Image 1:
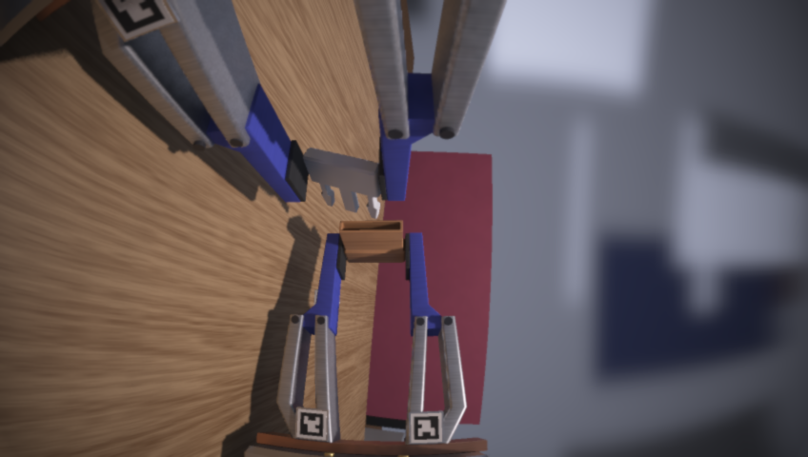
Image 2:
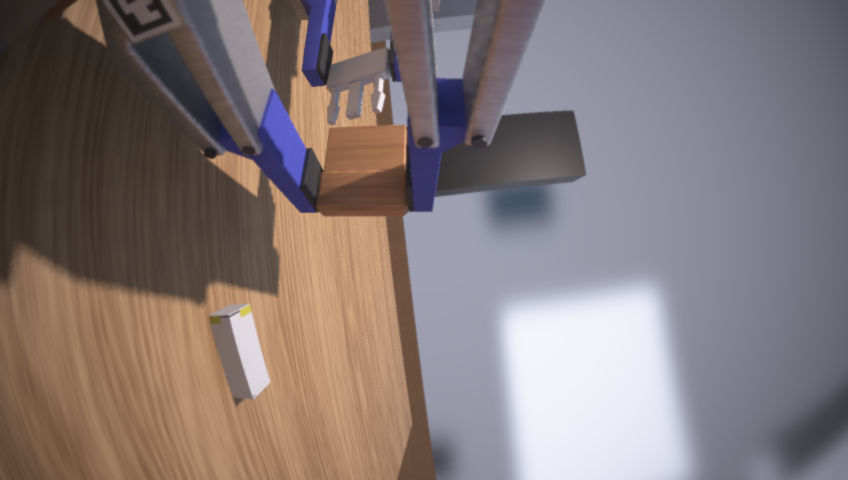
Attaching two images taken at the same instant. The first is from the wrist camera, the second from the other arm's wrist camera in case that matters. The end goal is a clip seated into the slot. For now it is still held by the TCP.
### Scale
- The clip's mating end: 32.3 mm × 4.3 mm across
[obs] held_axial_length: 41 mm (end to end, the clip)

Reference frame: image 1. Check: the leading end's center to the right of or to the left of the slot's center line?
Left
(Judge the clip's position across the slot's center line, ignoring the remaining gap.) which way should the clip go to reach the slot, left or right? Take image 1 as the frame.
right
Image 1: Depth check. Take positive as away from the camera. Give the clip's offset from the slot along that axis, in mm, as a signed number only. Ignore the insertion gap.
+6.6
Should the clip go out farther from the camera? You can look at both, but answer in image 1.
No
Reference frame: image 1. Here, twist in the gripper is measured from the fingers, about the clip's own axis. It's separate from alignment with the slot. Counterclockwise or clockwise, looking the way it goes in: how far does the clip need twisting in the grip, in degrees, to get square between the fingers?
counterclockwise, 18.4 degrees
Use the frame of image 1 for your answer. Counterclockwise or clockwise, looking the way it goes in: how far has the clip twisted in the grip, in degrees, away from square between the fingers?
clockwise, 18.4 degrees
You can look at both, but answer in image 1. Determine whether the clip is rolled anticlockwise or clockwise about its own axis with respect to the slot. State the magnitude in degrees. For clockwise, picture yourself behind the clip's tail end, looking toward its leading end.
18.4° clockwise
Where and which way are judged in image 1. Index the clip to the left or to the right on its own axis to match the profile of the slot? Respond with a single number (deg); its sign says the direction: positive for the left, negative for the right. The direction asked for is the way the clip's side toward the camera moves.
-18.4
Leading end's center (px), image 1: (352, 208)
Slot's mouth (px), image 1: (370, 226)
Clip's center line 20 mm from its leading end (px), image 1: (346, 186)
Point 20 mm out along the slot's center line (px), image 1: (367, 206)
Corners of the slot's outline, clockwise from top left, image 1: (341, 222), (400, 221), (400, 229), (341, 230)
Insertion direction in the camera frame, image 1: [-0.01, 0.49, 0.87]
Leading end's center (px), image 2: (353, 117)
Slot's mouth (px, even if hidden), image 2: (368, 129)
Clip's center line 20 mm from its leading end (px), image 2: (356, 86)
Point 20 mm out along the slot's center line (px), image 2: (371, 96)
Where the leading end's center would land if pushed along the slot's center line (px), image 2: (350, 135)
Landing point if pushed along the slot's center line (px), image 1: (355, 219)
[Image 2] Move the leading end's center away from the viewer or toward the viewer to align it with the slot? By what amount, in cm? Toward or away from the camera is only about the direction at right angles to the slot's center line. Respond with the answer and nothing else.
0.65 cm toward
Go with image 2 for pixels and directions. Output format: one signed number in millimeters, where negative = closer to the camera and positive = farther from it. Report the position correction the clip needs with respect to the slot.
-6.5
